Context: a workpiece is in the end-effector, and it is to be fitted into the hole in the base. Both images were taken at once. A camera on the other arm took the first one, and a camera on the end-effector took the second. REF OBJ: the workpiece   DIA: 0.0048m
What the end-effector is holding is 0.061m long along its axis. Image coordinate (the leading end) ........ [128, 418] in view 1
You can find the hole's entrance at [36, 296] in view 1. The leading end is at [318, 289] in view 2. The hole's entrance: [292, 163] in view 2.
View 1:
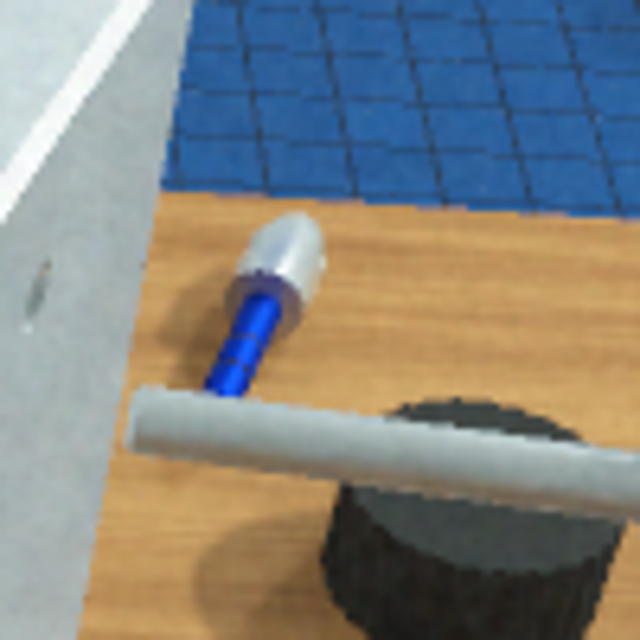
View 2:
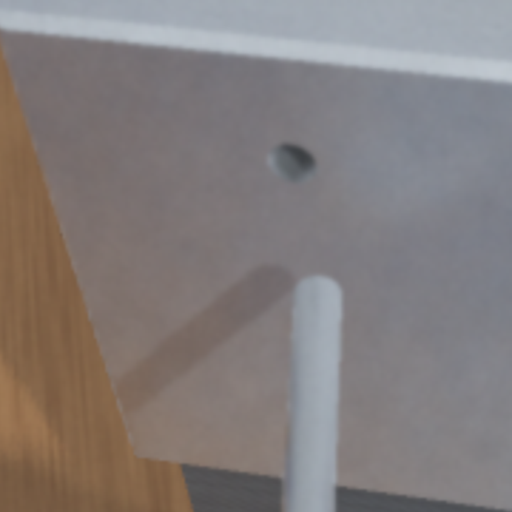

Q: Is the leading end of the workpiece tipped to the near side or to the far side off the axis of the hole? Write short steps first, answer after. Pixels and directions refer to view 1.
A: If it were straight, the workpiece would be seen about 80° from end-on
It's seen about 88° from end-on
Its tail end leans 88 - 80 = 8° to the far side, so its leading end points to the near side
Answer: Near side

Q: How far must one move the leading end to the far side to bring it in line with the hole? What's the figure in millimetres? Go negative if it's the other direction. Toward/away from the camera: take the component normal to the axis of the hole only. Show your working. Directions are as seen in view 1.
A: View 1: leading end at [128, 418], hole at [36, 296]
View 2: leading end at [318, 289], hole at [292, 163]
Let g be the gap along the axis, d the offset away from view 1's camera, and s the offset downward in view 1
s ≈ 6.2 mm
In view 1 it looks 8.5 mm out along the axis: 0.98 g + 0.2 d = 8.5
In view 2 it looks 6.5 mm across the axis (right is positive): 0.96 d - 0.28 s = 6.5
Solving: g = 6.9 mm, d = 8.6 mm
Answer: -8.6

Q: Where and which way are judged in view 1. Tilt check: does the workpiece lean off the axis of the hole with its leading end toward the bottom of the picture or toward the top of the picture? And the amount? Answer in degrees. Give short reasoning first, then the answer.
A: Leading end at [128, 418]
30 mm back along its center line: [566, 478]
If it were straight, that would be at [551, 543]
The difference has a component of 66.6 px toward the top of the picture
At about 15.11 px/mm, that's 66.6 / 15.11 = 4.4 mm
Its tail end leans asin(4.4 / 30) = 8° that way, so its leading end points toward the bottom of the picture
Answer: 8° down

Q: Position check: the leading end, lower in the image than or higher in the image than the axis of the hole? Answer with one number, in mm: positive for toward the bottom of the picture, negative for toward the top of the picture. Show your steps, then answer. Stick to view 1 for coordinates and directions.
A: Leading end at [128, 418], hole at [36, 296]
Gap along the axis ≈ 7.0 mm
Pushed straight in, it lands at [34, 391]
Its miss has a component of 92.0 px toward the bottom of the picture
Scale that way ≈ 14.91 px/mm
Offset = 92.0 / 14.91 = 6.2 mm
Answer: 6.2
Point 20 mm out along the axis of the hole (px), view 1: [324, 378]
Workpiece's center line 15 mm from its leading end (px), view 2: [312, 401]
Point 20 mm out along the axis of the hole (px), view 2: [242, 314]
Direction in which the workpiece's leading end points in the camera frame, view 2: [0.00, -0.83, 0.56]
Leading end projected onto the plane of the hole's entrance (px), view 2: [333, 240]

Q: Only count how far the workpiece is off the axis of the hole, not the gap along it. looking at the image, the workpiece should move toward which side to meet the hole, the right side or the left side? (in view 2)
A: the left side

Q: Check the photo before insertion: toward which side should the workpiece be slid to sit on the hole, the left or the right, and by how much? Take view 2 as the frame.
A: The left, 6.3 mm

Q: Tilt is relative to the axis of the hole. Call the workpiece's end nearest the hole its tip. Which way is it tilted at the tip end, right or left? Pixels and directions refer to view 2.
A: left

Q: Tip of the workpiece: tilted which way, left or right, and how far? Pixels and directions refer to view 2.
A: 10° to the left
